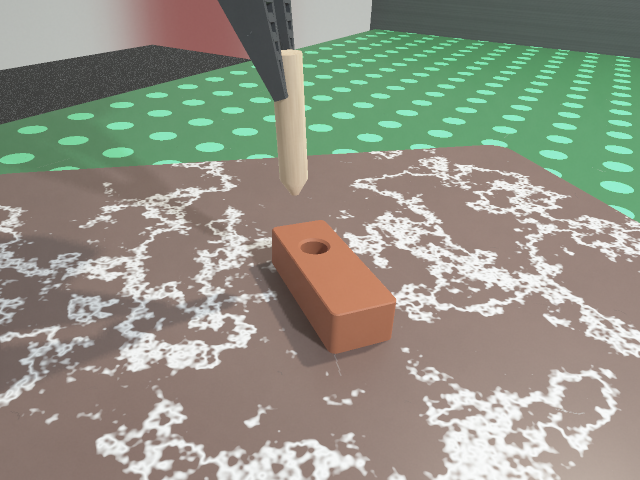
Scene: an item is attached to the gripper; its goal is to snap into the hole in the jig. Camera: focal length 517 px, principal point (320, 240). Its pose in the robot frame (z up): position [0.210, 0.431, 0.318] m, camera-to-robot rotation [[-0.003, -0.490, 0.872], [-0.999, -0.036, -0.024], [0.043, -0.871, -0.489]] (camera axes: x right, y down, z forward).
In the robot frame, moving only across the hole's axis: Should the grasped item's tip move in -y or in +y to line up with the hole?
-y

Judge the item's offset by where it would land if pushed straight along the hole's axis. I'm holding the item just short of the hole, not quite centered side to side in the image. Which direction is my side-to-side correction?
Rightward.

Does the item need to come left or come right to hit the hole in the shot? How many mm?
Right, 9 mm

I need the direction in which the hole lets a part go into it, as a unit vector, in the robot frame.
[0.00, 0.00, -1.00]

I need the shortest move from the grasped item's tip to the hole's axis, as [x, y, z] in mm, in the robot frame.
[-0.7, -9.4, 0.0]

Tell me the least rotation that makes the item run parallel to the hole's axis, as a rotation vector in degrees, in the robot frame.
[4, 1, 0]

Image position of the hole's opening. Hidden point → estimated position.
(314, 245)

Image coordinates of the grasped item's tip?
(294, 193)

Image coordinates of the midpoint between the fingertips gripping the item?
(286, 95)

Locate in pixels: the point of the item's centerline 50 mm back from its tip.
(287, 76)

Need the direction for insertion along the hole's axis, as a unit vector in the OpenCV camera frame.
[-0.04, 0.87, 0.49]

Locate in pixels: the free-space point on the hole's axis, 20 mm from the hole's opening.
(316, 206)

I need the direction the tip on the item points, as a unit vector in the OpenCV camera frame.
[0.03, 0.87, 0.50]

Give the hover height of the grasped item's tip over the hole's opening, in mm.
25 mm

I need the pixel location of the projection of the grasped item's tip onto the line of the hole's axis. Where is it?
(316, 195)

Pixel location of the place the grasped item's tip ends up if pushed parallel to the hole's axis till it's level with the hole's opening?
(293, 244)

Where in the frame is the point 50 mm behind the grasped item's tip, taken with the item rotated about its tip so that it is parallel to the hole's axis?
(297, 76)
